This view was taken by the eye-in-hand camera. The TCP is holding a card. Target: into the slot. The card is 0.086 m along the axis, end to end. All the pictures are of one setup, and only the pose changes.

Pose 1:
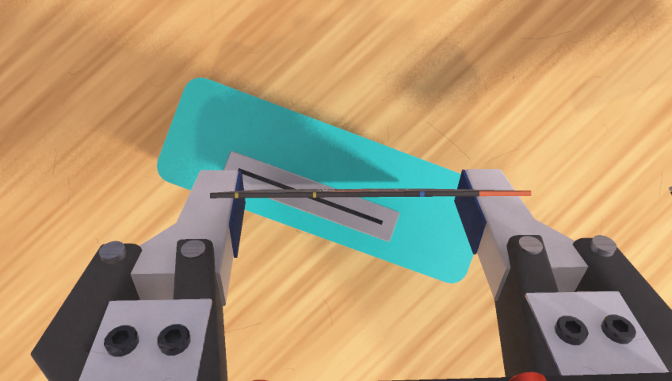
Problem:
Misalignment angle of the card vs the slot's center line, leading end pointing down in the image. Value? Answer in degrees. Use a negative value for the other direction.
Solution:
0

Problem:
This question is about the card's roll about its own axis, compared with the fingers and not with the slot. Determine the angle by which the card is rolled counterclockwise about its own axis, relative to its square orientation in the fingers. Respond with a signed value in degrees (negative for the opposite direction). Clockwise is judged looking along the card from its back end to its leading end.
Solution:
0

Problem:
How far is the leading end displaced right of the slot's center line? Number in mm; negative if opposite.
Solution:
10.2

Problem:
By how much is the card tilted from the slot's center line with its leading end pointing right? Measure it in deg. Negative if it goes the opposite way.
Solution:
0

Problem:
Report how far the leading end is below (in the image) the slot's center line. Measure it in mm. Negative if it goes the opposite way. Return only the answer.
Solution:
-2.4
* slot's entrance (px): [310, 196]
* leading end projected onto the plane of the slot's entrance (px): [339, 190]
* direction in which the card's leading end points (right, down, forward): [-0.06, -0.01, 1.00]

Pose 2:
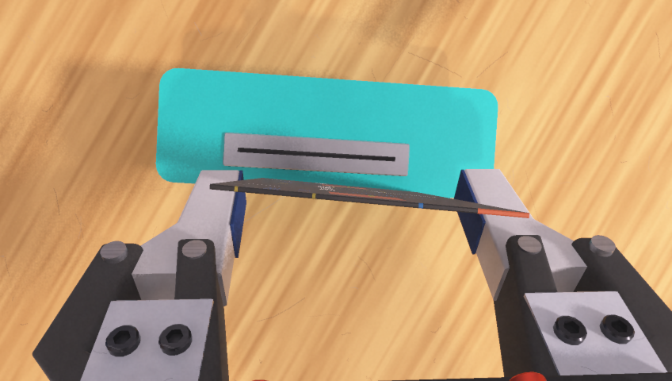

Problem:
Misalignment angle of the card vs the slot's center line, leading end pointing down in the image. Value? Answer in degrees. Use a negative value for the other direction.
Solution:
0

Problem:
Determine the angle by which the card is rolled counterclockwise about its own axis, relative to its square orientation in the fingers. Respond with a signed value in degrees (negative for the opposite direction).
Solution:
-6

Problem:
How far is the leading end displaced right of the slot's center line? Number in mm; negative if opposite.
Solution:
8.0

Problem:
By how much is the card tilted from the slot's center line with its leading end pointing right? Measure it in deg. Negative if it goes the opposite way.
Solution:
0

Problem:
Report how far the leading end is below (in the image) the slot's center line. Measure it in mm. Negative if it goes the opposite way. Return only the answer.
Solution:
11.0
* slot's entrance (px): [317, 154]
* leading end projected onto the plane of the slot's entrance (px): [340, 186]
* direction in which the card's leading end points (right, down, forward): [-0.05, -0.04, 1.00]

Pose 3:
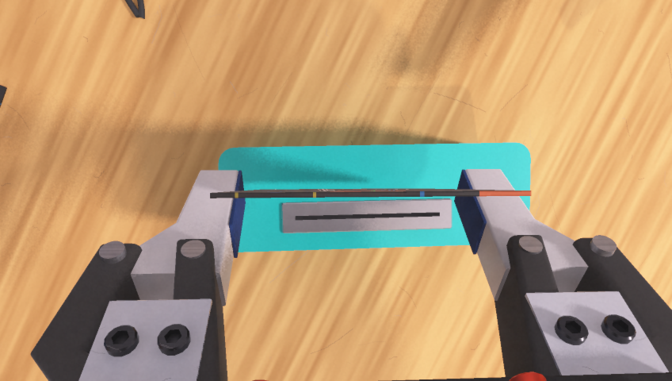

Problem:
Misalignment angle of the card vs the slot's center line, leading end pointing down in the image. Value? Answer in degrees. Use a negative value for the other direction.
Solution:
5

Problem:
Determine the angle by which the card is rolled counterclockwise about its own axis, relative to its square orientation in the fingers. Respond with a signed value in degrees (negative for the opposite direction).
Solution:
0

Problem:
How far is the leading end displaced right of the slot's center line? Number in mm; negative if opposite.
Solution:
-11.3

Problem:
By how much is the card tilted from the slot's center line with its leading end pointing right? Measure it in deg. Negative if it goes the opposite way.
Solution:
0

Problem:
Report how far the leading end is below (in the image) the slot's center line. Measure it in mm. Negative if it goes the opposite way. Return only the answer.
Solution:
-10.9
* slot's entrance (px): [368, 216]
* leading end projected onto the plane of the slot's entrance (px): [338, 187]
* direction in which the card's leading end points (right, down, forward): [-0.06, -0.01, 1.00]

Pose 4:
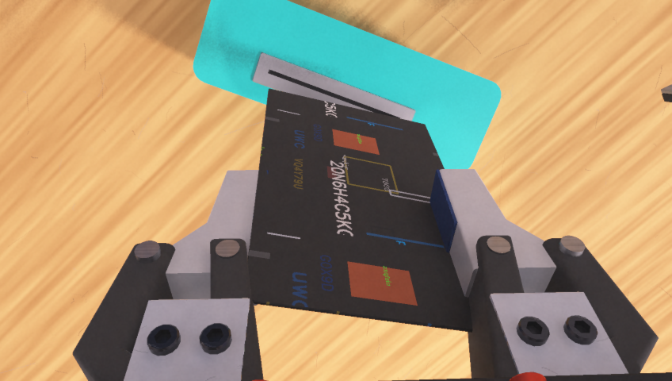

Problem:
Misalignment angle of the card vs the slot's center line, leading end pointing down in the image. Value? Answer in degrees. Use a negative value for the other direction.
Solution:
-22

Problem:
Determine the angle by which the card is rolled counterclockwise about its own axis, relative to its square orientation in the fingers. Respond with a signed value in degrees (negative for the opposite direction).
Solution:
-14

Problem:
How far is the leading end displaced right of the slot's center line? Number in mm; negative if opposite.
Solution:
2.7

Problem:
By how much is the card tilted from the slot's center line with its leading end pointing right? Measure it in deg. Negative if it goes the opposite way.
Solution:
0

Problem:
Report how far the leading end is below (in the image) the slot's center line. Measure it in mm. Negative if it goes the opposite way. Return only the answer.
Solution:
1.8
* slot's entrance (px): [335, 96]
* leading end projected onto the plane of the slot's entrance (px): [342, 100]
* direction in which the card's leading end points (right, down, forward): [-0.06, -0.60, 0.80]

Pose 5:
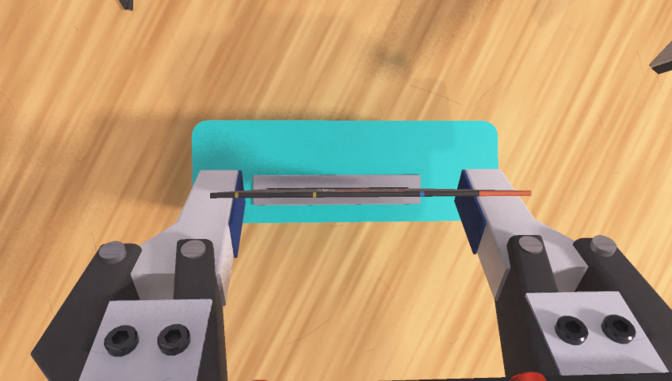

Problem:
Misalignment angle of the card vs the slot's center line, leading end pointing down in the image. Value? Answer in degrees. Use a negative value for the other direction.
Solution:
0

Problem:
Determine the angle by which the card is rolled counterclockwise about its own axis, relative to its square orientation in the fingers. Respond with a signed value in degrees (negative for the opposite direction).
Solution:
0

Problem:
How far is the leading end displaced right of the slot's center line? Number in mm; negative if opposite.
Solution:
0.0

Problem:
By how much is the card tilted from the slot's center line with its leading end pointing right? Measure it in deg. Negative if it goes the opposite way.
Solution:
0

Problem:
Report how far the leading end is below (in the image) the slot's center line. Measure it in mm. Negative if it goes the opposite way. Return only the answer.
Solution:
0.0
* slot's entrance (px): [337, 189]
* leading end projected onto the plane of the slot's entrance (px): [337, 189]
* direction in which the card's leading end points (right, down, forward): [-0.06, -0.01, 1.00]

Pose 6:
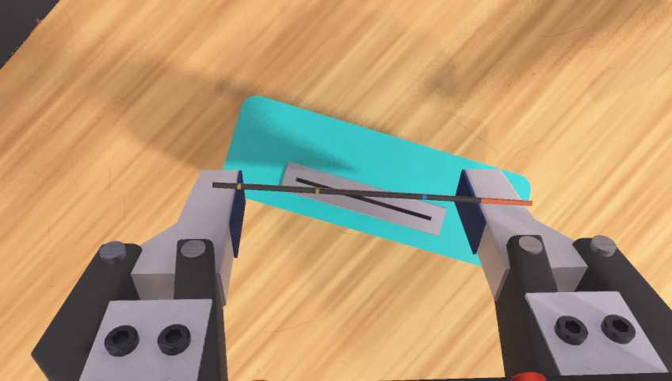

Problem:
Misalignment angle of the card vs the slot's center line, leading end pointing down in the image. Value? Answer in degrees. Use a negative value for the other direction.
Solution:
0

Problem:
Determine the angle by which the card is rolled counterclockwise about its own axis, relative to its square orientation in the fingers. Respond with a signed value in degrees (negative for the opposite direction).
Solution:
-4

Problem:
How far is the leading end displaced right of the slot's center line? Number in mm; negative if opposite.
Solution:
-11.0

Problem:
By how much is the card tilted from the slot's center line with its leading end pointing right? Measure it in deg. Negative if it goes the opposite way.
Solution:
0

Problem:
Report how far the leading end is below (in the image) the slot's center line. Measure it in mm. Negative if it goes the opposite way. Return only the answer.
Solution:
-3.6
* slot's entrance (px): [364, 199]
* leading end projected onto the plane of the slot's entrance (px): [335, 189]
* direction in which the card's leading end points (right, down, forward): [-0.07, -0.01, 1.00]

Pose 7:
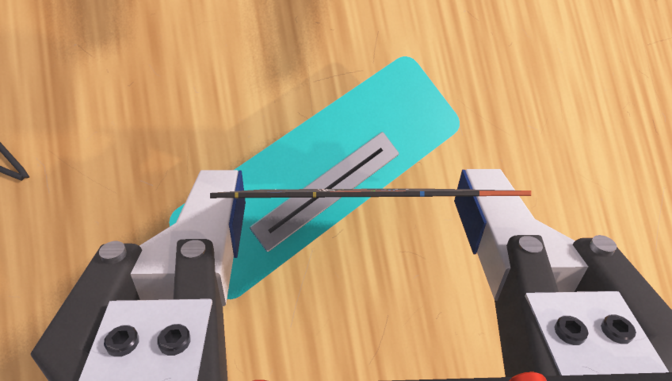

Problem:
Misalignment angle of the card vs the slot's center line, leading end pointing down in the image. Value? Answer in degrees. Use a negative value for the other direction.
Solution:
-10

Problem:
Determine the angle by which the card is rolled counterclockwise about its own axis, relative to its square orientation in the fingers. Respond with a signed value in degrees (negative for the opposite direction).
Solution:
0

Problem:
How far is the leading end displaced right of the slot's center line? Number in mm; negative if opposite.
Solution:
2.1

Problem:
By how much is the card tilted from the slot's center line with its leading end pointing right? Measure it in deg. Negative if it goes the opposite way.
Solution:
6

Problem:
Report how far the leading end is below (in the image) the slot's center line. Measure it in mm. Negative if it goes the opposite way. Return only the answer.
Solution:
3.1
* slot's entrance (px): [327, 189]
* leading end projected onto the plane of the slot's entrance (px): [332, 197]
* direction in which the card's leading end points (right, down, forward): [-0.06, -0.01, 1.00]

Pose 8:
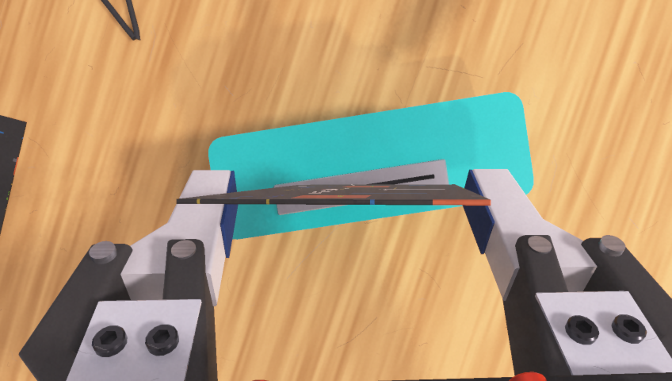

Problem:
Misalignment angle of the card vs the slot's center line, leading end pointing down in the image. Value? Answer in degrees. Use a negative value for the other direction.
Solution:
-1

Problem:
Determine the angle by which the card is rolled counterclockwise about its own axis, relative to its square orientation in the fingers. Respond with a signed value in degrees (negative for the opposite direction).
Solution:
0

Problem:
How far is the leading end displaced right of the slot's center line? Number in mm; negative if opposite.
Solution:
4.7

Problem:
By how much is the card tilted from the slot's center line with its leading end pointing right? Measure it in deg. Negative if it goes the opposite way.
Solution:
8

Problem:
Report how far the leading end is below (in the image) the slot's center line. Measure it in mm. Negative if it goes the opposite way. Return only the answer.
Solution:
-0.7
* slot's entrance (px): [360, 187]
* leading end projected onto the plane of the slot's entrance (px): [373, 185]
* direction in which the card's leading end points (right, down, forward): [0.18, -0.04, 0.98]
